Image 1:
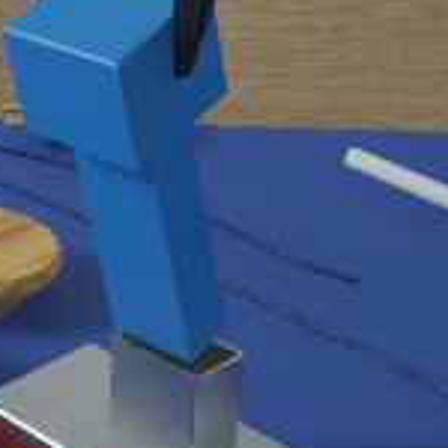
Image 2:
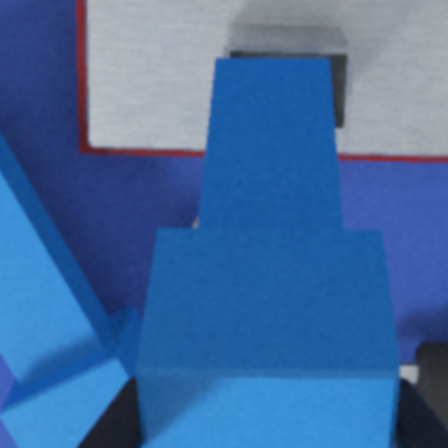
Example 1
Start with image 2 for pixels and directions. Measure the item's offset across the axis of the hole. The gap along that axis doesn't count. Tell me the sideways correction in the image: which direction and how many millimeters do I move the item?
Right, 4.3 mm
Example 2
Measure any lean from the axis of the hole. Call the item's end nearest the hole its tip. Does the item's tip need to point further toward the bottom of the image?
Yes
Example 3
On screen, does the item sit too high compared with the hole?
Yes
